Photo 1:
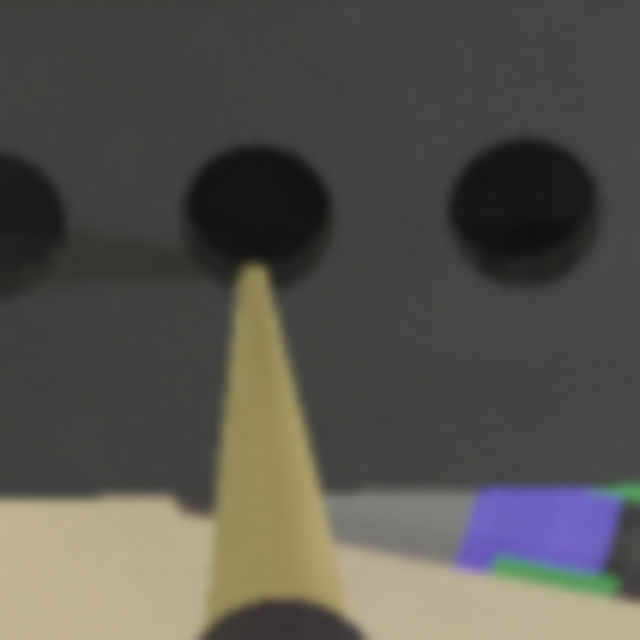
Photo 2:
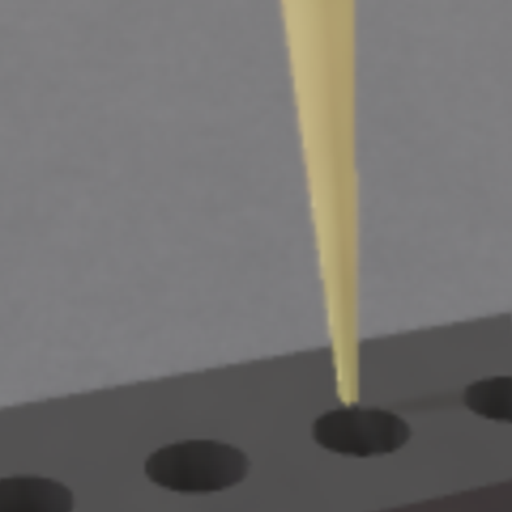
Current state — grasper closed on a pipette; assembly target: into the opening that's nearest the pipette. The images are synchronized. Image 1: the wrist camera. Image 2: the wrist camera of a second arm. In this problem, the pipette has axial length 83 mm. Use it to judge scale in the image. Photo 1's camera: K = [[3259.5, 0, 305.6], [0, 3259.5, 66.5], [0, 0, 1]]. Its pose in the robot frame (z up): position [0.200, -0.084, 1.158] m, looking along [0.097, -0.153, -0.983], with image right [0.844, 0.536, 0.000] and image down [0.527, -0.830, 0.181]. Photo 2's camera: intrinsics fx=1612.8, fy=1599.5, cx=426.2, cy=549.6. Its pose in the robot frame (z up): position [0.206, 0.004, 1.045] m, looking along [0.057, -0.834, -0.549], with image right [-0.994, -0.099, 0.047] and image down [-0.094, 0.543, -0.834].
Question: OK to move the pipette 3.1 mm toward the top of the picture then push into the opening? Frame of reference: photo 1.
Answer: No. Tilt the pipette's tail end 2 degrees to the left and 8 degrees toward the top of the picture, pivoting on its tip. Then make that move, and guide it straight in.
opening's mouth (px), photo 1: [257, 219]
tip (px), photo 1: [252, 278]
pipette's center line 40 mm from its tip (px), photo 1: [275, 601]
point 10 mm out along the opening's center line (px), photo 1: [254, 260]
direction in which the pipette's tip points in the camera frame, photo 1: [-0.04, -0.31, 0.95]
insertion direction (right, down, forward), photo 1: [0.00, -0.18, 0.98]
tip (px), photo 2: [349, 400]
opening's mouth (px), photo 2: [360, 431]
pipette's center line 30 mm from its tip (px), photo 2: [322, 60]
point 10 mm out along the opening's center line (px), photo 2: [363, 329]
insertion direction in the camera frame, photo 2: [-0.05, 0.83, 0.55]
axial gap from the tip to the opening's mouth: 1.5 mm
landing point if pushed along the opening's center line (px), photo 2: [348, 414]
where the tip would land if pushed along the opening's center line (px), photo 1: [253, 272]
